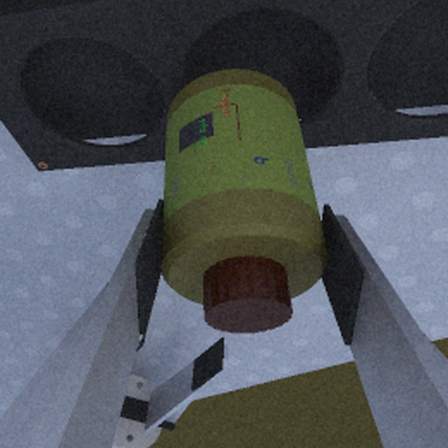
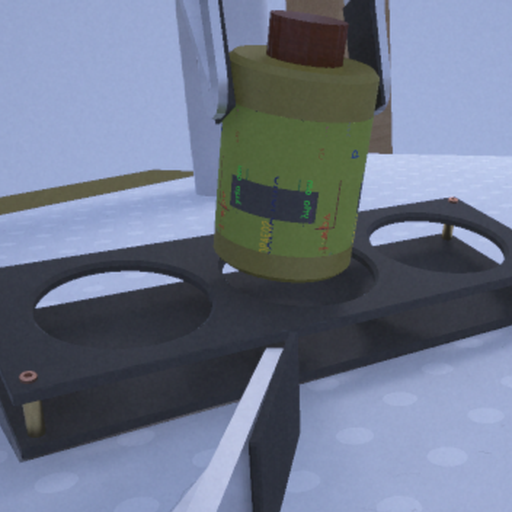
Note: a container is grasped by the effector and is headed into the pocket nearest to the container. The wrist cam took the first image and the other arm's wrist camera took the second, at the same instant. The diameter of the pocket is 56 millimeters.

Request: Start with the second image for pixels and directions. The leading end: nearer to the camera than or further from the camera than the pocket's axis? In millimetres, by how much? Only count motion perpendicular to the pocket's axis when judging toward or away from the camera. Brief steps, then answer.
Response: The second image: leading end at (281, 256), pocket at (299, 266)
The first image: leading end at (230, 119), pocket at (260, 83)
Let g be the gap along the axis, d the offset away from the second image's camera, and s the offset to the right in the second image
s ≈ -6.4 mm
In the second image it looks 3.2 mm out along the axis: 0.9 g + 0.44 d + 0.01 s = 3.2
In the first image it looks 12.1 mm out along the axis: 0.64 g - 0.68 d + 0.36 s = 12.1
Solving: g = 9.6 mm, d = -12.2 mm
So: 12.2 mm nearer
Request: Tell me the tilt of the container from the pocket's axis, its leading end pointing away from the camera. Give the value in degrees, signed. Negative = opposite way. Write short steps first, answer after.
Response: If it were straight, the container would be seen about 64° from end-on
It's seen about 68° from end-on
Its rear end leans 68 - 64 = 4° further from the camera, so its leading end points nearer to the camera
So: -4
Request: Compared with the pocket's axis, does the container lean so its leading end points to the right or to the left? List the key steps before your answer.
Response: Leading end at (281, 256)
50 mm back along its center line: (298, 109)
If it were straight, that would be at (289, 110)
The difference has a component of 8.9 px to the right
At about 3.2 px/mm, that's 8.9 / 3.2 = 2.8 mm
Its rear end leans asin(2.8 / 50) = 3° that way, so its leading end points to the left
So: Left
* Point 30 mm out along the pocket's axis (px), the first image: (262, 144)
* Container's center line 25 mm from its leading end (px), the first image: (235, 170)
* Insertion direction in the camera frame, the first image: [0.06, -0.82, 0.57]
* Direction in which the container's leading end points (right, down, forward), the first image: [-0.01, -0.80, 0.60]
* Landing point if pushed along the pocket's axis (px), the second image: (280, 281)
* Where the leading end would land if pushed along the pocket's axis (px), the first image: (230, 102)
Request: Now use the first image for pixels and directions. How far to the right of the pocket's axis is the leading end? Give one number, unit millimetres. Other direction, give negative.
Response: -11.0
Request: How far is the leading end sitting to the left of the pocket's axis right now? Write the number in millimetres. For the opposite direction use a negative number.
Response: 11.0
